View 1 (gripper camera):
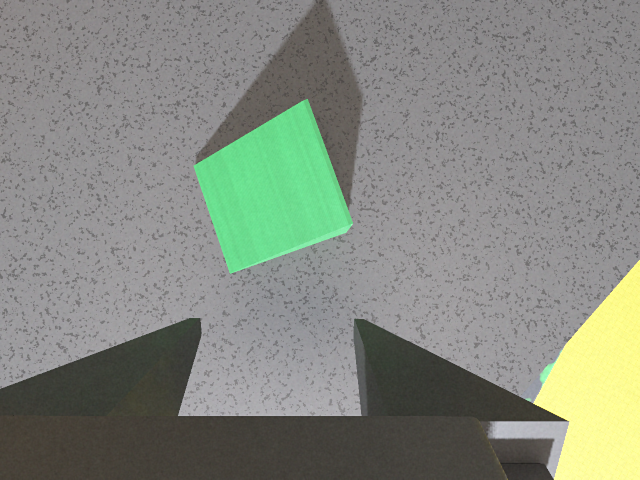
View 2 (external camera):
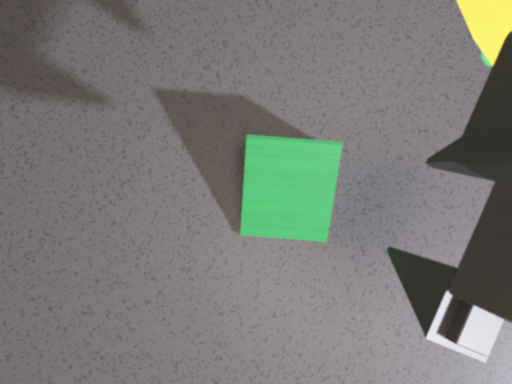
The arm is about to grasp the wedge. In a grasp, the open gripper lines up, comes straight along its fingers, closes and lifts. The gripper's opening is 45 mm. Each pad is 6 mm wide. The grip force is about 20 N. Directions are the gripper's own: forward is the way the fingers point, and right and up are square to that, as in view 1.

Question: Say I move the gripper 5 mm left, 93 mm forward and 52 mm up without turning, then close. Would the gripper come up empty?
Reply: Yes

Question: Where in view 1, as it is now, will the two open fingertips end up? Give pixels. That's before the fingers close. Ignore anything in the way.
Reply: (231, 119) and (329, 120)
